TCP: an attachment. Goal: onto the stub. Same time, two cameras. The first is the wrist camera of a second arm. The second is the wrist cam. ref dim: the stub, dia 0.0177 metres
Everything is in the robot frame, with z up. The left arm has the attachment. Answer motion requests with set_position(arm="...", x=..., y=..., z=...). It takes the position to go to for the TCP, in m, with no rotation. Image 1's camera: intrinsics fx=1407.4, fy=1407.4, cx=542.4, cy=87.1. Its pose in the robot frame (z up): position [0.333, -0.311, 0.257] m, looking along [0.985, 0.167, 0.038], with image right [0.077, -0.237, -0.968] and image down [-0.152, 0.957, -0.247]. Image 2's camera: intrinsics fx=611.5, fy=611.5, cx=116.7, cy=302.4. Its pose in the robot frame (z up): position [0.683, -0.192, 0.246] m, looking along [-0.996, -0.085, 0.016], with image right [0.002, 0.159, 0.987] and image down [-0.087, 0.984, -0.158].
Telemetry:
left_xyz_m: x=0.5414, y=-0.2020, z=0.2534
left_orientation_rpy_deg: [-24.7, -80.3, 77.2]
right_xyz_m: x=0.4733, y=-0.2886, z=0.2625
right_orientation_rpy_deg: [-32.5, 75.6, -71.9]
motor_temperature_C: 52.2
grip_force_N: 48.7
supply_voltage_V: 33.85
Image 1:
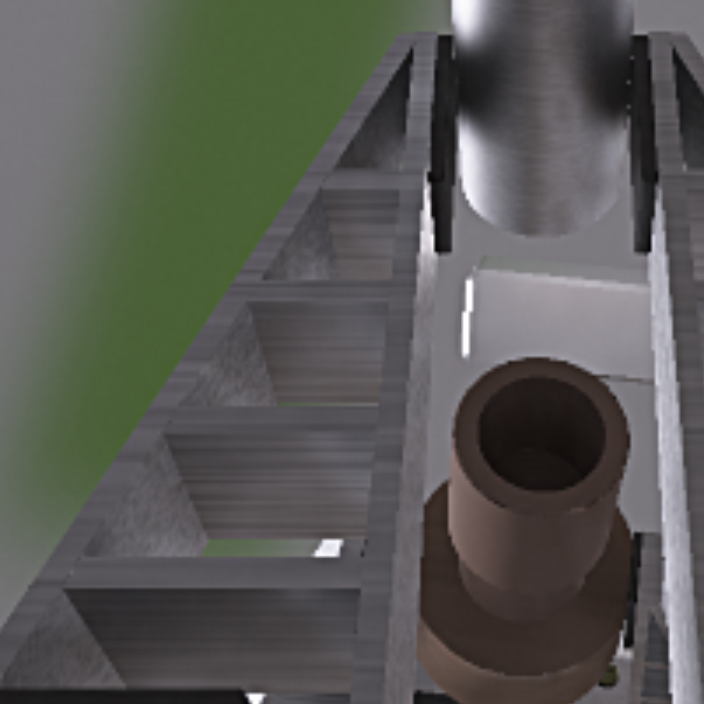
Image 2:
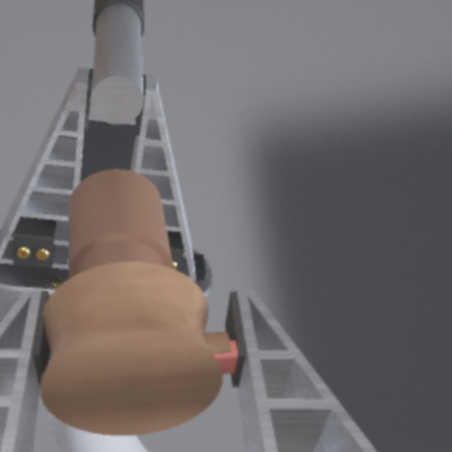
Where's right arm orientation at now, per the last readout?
[-32.5, 75.6, -71.9]
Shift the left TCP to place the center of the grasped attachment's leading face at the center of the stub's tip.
set_position(arm="left", x=0.5042, y=-0.2469, z=0.2614)
